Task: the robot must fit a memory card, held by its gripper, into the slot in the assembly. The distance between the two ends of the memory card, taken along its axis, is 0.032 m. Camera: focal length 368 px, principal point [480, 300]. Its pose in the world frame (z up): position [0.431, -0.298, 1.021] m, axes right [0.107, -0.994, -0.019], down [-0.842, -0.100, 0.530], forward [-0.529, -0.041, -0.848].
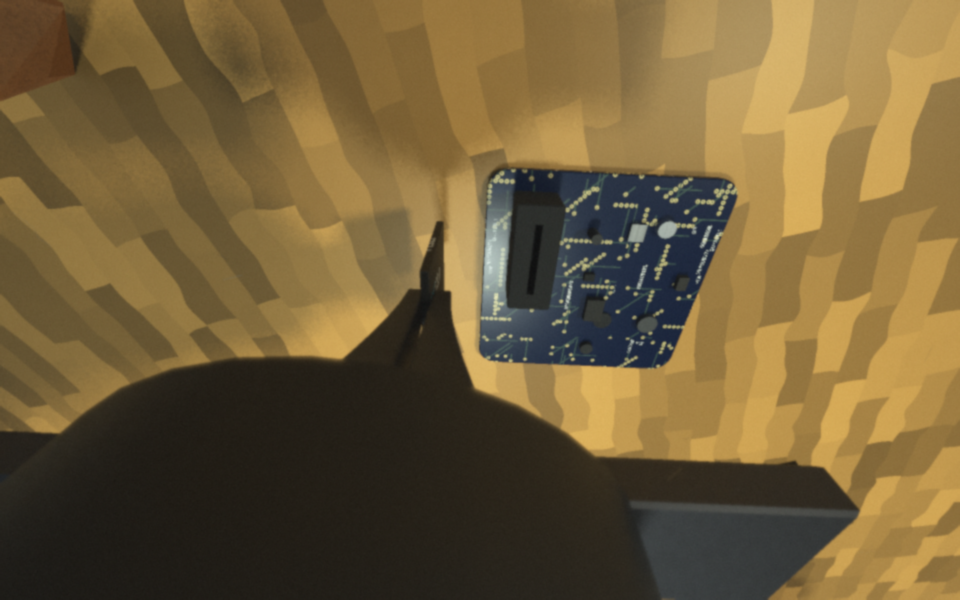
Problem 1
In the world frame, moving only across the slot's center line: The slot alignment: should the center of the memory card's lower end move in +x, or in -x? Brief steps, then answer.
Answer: Move right ≈ 29.1 mm, along [0.12, -0.99, 0.00]
Move away from the camera ≈ 2.2 mm, along [-0.99, -0.12, 0.00]
x: 29.1 × 0.12 + 2.2 × -0.99 = 1.3 mm
=> +x

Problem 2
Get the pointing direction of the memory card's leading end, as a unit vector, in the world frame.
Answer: [0.00, 0.00, -1.00]

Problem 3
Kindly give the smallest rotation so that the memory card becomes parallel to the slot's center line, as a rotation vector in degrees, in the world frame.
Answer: [0, 0, 0]

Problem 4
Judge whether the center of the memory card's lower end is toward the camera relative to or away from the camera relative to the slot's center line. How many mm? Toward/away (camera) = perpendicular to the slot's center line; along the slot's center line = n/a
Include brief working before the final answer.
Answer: Leading end at [440, 258], slot at [534, 261]
Gap along the axis ≈ 2.0 mm
Pushed straight in, it lands at [441, 255]
Its miss has a component of 6.4 px toward the camera
Scale that way ≈ 2.89 px/mm
Offset = 6.4 / 2.89 = 2.2 mm
=> toward, 2.2 mm

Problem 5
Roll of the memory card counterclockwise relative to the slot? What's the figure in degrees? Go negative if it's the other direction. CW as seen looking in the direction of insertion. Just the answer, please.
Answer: 0

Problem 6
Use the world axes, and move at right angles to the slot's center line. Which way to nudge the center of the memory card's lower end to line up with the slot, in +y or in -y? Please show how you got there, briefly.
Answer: Move right ≈ 29.1 mm, along [0.12, -0.99, 0.00]
Move away from the camera ≈ 2.2 mm, along [-0.99, -0.12, 0.00]
y: 29.1 × -0.99 + 2.2 × -0.12 = -29.1 mm
=> -y

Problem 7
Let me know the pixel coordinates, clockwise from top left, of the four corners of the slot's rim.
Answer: [535, 224], [543, 225], [533, 294], [526, 294]

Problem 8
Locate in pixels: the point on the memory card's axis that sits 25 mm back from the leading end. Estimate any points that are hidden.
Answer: [430, 301]

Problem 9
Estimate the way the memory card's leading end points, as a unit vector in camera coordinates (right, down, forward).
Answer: [0.02, -0.53, 0.85]

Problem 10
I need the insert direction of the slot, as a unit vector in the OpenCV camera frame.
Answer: [0.02, -0.53, 0.85]

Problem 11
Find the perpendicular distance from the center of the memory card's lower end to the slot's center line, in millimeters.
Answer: 29.2 mm
